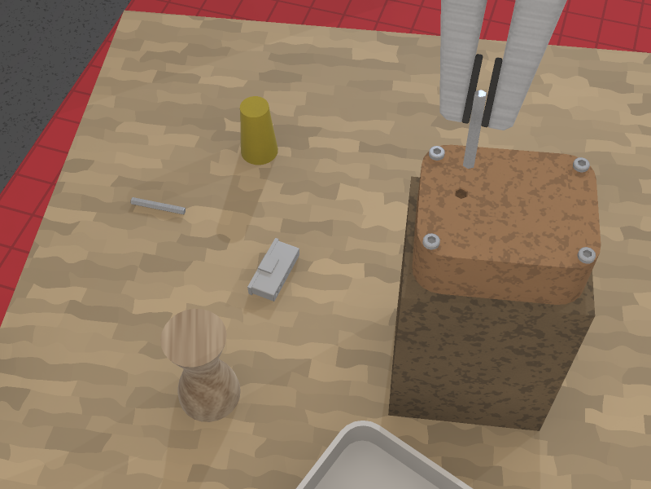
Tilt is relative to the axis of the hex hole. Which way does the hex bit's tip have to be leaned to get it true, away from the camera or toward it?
Away
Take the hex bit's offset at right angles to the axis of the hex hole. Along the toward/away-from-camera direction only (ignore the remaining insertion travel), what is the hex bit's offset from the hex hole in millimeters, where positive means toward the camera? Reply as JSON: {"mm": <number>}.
{"mm": 1.7}
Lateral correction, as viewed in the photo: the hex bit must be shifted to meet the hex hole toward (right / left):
Left
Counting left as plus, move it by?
0.8 mm
